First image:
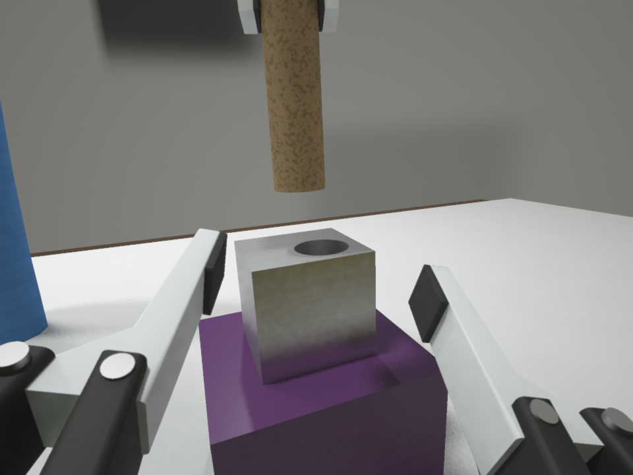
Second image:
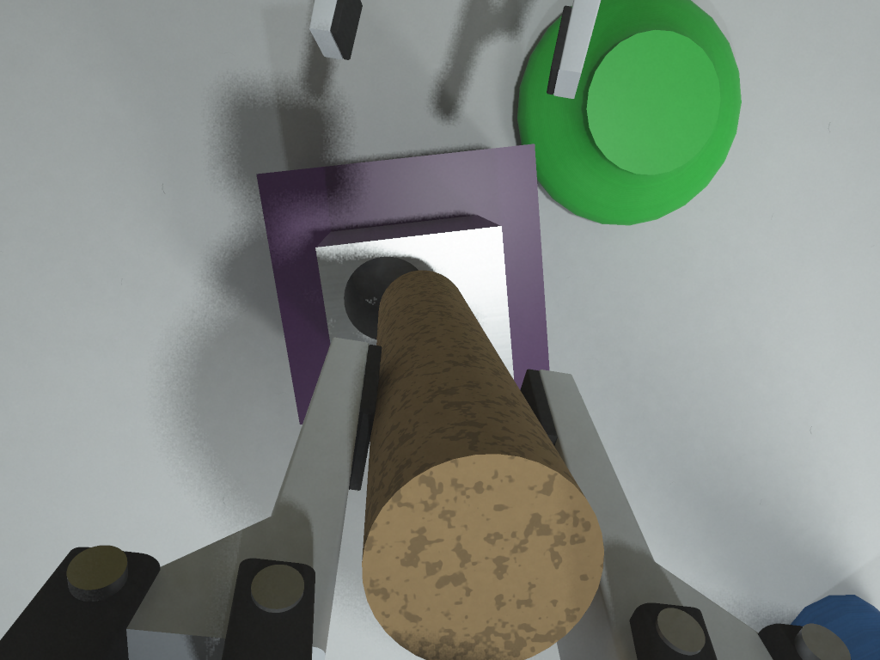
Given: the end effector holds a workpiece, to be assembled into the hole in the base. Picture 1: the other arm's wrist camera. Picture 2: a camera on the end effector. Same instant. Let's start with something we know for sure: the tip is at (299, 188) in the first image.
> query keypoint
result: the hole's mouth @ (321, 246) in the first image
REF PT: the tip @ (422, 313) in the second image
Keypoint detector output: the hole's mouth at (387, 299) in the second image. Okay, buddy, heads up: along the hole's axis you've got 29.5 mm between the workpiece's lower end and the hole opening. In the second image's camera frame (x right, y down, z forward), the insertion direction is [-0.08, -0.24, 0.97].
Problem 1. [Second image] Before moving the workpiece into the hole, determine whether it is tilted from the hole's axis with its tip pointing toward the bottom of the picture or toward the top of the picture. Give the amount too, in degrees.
0.0°
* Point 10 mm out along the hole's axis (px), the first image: (320, 227)
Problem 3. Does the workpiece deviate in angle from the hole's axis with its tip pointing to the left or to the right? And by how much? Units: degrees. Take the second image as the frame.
0.0°
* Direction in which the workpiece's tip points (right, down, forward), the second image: [-0.08, -0.24, 0.97]
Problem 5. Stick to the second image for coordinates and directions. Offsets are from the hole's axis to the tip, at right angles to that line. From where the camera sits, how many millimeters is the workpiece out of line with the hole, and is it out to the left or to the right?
9.5 mm, to the right
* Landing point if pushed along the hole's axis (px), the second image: (417, 293)
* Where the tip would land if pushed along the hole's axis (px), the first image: (303, 250)
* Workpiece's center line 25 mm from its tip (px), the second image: (428, 336)
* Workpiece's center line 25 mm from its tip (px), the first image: (296, 132)
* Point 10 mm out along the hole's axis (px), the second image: (387, 306)
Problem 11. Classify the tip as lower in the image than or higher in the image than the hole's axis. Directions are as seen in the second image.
Higher
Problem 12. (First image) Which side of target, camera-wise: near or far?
Near.
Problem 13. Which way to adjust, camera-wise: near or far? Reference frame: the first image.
Far.
